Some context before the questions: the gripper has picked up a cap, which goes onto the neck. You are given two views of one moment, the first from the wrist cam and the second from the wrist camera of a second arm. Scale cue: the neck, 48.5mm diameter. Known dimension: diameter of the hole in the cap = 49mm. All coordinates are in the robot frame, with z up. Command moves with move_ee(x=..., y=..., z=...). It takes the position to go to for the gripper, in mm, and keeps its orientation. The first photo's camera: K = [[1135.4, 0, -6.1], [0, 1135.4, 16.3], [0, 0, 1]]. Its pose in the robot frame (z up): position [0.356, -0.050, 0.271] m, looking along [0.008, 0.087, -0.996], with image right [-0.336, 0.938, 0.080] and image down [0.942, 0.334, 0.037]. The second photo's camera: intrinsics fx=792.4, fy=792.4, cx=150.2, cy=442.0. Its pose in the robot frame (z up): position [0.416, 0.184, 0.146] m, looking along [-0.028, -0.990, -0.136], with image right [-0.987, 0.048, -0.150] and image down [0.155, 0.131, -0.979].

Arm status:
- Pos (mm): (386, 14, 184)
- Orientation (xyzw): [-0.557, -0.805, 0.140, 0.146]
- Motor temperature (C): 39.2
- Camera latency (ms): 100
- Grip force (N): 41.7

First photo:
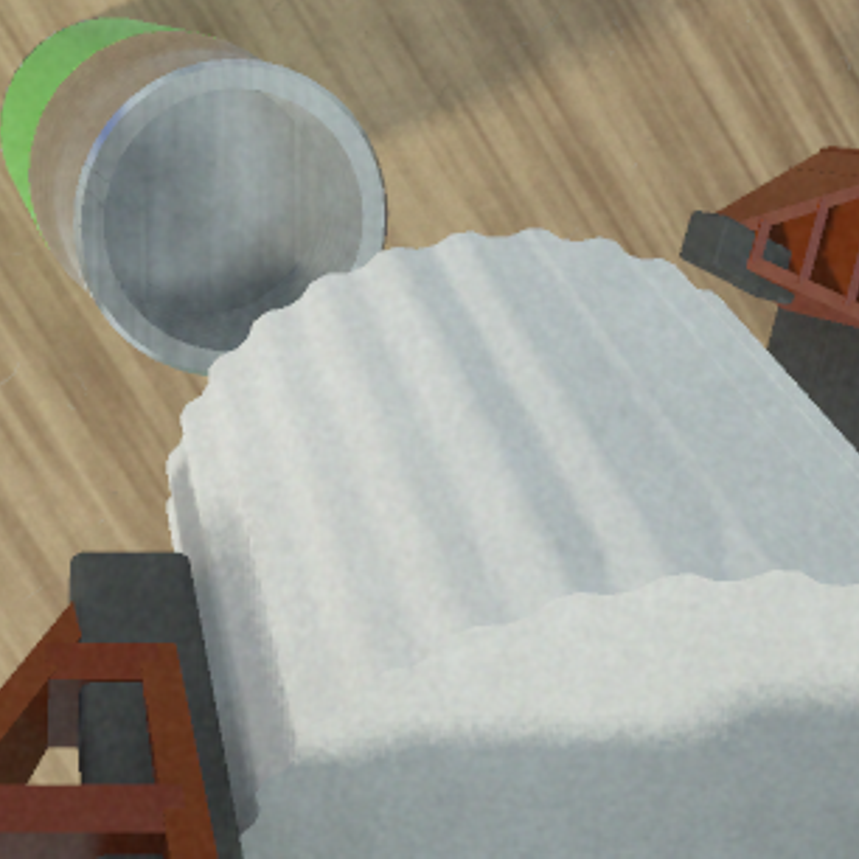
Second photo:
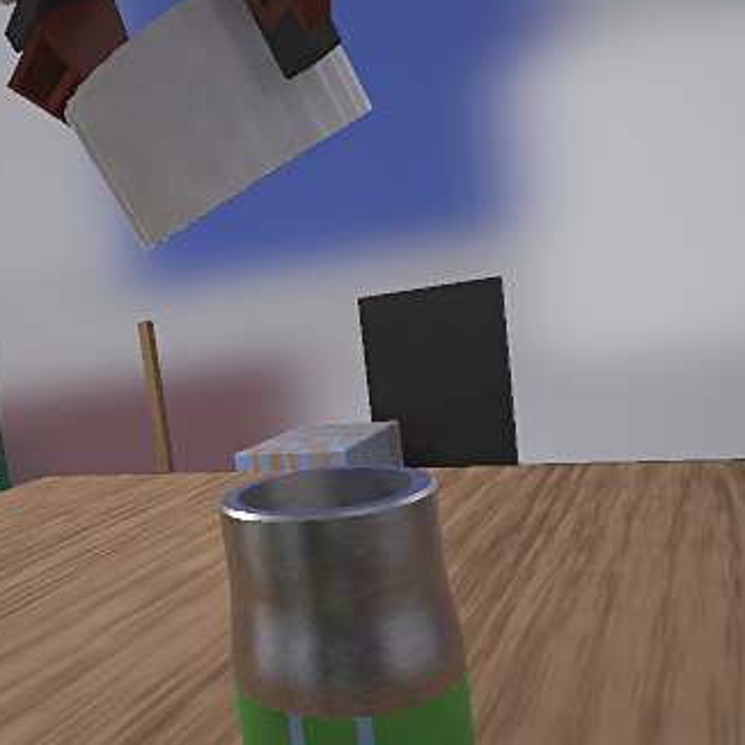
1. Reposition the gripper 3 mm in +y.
move_ee(x=386, y=17, z=184)
